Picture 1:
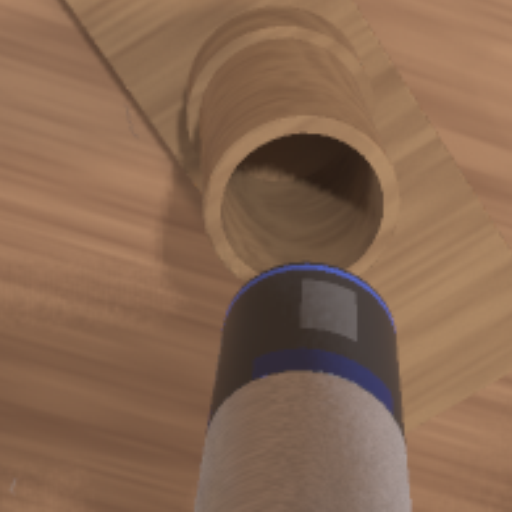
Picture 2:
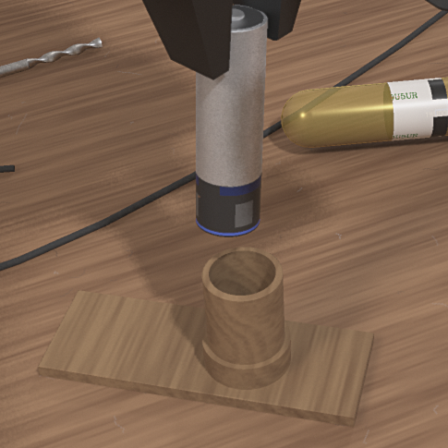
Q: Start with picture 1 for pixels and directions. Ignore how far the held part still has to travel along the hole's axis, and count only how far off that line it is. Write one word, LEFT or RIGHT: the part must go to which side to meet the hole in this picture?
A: RIGHT
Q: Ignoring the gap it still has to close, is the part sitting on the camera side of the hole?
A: No
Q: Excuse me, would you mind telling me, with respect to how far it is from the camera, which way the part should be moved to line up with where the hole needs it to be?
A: Nearer the camera
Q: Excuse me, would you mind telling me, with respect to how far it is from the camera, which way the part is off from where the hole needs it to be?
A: Too far from the camera
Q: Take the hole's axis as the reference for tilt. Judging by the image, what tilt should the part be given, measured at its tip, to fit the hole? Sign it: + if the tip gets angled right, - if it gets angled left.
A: -8.5°
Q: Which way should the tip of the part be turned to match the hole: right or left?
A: Left
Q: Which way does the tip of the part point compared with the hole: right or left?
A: Right
